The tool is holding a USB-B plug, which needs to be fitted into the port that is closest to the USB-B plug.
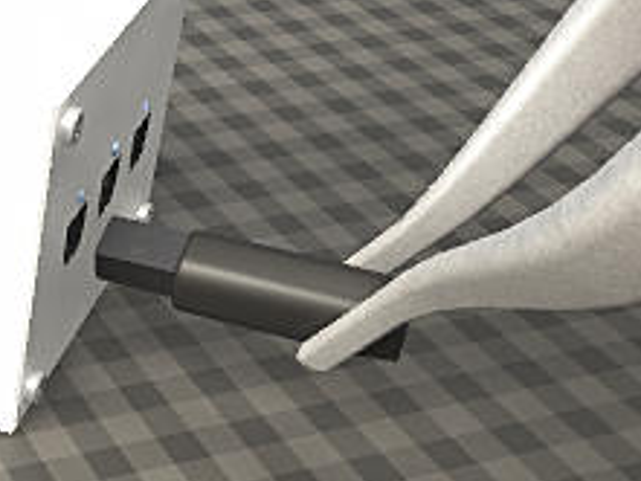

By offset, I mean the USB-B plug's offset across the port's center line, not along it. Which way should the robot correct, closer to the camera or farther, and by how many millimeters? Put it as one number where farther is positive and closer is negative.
-3 mm
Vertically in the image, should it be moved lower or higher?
Higher
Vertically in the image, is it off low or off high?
Low
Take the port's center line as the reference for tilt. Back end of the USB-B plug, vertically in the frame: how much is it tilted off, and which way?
2.1°, up
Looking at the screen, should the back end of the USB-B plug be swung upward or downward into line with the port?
downward
